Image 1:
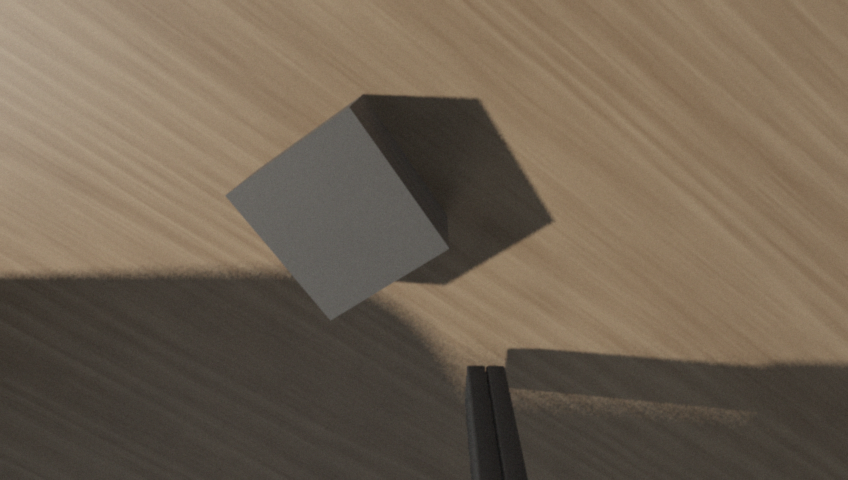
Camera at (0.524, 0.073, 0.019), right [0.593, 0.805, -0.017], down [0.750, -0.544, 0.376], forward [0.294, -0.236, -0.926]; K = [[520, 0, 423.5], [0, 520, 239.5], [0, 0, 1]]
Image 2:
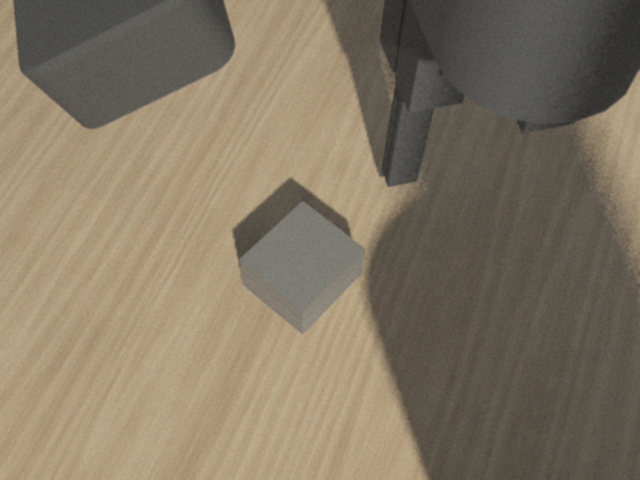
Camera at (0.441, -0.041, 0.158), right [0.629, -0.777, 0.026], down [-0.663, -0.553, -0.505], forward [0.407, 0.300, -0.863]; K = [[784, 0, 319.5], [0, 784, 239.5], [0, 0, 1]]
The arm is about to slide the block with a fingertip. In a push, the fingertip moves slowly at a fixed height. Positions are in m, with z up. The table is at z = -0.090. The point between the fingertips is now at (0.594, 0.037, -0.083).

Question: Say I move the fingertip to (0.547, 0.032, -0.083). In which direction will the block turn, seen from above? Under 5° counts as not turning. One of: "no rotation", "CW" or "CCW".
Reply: CW

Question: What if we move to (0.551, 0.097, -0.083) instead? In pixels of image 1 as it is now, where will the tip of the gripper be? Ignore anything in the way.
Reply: (621, 70)

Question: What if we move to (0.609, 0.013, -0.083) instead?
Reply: (438, 468)
